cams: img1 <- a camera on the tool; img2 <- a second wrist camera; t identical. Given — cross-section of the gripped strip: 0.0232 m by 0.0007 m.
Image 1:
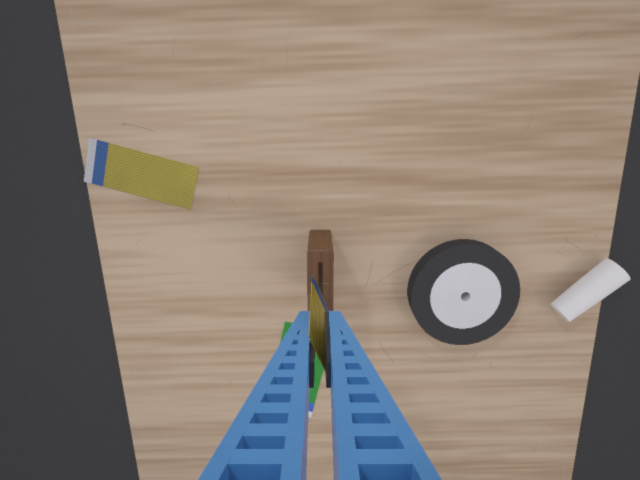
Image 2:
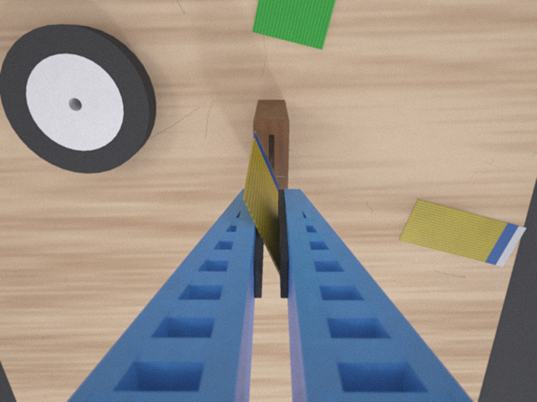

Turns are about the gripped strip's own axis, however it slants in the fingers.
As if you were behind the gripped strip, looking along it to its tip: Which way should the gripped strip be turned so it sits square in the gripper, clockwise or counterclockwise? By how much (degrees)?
22.4° clockwise
